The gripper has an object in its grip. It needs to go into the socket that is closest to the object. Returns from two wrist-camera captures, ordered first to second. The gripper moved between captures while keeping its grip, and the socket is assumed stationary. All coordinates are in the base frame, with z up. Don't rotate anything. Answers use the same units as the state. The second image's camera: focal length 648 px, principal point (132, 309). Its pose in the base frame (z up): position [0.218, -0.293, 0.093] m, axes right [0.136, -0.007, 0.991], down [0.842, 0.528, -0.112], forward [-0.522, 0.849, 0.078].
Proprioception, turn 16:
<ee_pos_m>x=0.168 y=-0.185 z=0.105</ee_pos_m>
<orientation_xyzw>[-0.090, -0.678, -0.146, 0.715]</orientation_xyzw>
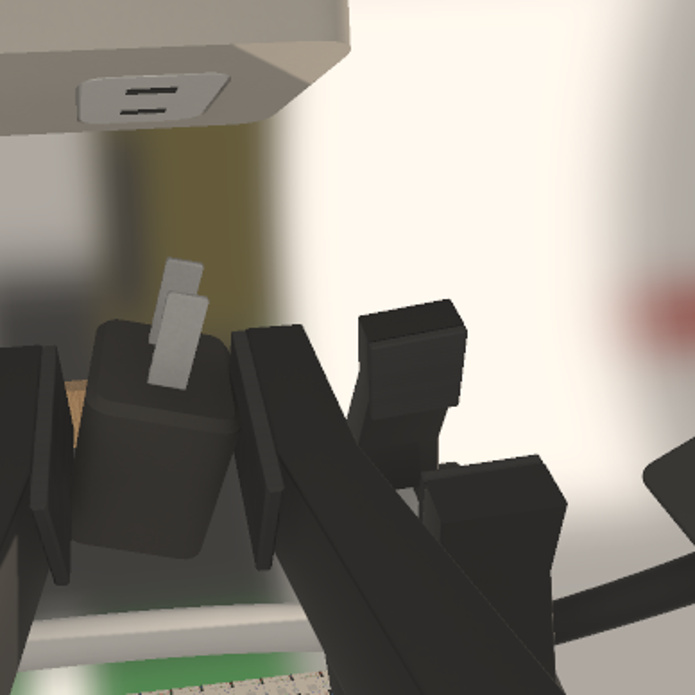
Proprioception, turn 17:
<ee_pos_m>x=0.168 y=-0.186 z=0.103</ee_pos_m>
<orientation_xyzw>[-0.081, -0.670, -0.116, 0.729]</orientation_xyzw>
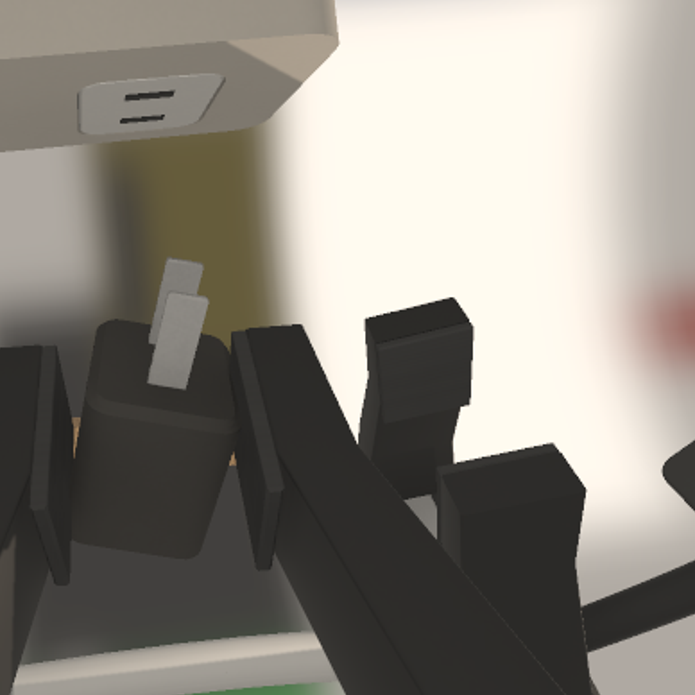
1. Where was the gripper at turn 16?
x=0.168 y=-0.185 z=0.105
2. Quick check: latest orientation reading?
[-0.081, -0.670, -0.116, 0.729]
